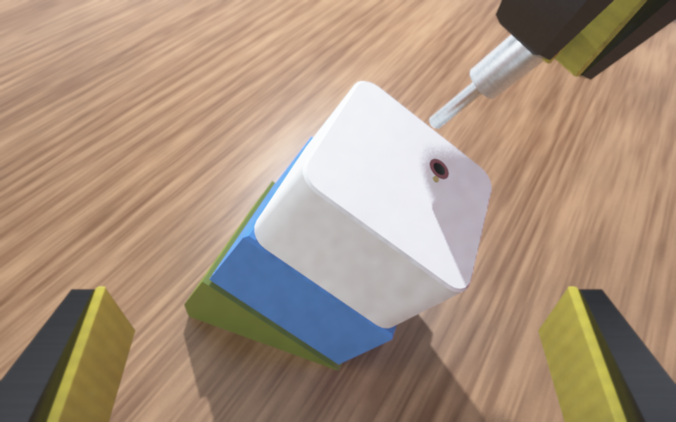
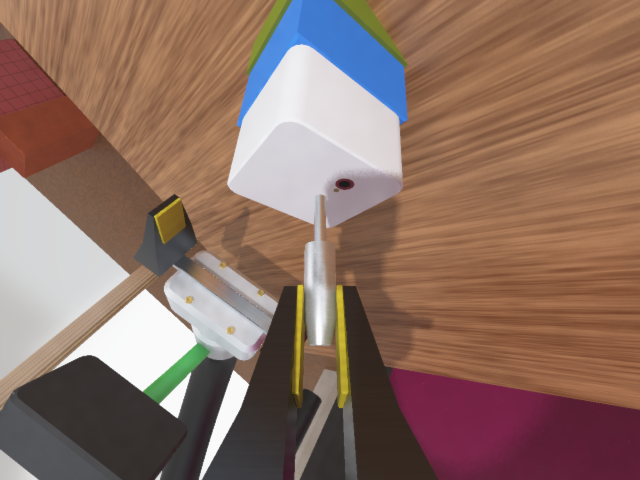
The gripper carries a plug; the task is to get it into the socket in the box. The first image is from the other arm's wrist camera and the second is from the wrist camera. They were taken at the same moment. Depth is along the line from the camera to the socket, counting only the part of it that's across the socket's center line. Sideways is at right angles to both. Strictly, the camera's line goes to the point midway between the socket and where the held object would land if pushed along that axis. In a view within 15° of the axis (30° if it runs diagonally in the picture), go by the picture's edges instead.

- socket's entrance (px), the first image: x=439, y=168
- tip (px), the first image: x=433, y=123
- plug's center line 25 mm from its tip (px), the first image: x=506, y=65
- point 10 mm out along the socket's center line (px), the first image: x=462, y=150
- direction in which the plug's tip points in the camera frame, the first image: [-0.55, 0.43, 0.72]
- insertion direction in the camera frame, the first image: [-0.48, 0.46, 0.74]
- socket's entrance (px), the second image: x=344, y=184
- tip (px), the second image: x=319, y=196
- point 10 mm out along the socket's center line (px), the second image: x=343, y=207
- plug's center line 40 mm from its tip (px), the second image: x=319, y=319
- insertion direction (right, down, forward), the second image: [0.07, -0.91, 0.41]
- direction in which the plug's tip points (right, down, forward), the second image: [0.00, -0.92, 0.38]
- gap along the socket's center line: 10.4 mm
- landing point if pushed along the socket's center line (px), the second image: x=322, y=170
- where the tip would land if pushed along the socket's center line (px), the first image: x=410, y=145

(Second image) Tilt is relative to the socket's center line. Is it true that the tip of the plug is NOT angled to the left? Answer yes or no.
no

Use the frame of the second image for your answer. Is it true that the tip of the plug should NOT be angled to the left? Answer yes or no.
yes

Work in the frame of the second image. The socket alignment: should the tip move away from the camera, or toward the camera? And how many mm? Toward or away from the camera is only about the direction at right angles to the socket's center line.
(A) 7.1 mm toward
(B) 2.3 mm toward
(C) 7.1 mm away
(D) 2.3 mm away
C

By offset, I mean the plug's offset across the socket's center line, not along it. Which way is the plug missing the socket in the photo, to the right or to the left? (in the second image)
It's missing it to the left.

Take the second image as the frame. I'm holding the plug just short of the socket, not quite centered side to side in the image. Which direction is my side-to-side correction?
Rightward.

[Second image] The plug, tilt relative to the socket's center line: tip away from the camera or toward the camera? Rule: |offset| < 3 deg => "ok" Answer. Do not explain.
ok

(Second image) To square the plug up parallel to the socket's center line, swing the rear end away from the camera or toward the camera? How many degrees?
toward, 2 deg

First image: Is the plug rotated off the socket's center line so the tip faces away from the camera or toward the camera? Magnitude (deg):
toward, 2 deg
